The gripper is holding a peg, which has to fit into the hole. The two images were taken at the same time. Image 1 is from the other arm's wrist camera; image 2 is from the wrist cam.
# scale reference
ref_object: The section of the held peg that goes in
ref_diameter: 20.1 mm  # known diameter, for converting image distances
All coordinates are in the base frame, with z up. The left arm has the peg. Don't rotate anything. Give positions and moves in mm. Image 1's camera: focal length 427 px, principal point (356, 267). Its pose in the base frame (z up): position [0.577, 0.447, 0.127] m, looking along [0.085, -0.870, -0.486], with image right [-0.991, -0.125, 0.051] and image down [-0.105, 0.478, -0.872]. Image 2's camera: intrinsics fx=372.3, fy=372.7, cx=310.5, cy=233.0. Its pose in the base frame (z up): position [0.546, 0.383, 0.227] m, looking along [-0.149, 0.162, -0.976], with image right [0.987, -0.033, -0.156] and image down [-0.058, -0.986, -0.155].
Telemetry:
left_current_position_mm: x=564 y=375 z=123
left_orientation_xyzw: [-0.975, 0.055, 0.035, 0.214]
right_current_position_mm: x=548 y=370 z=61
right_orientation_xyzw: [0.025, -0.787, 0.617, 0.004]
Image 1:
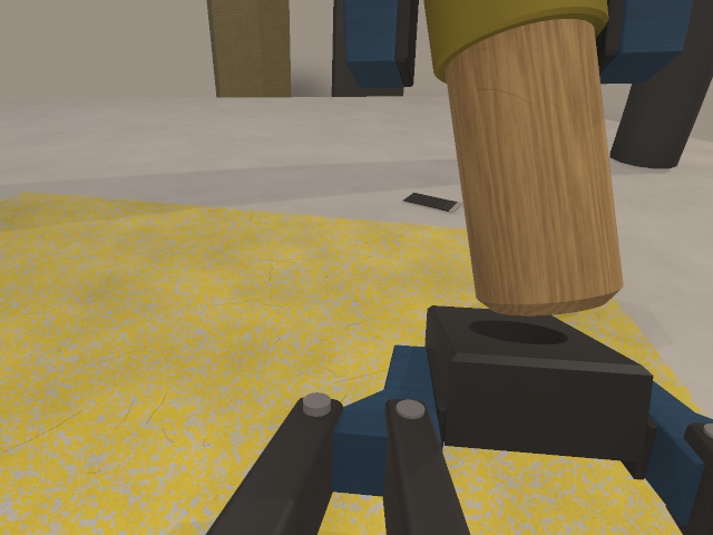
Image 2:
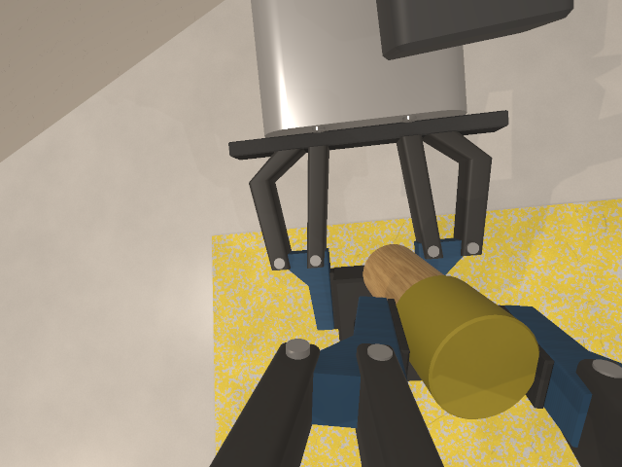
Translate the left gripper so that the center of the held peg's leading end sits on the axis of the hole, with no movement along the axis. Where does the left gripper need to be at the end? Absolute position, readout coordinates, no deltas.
x=560 y=350 z=112
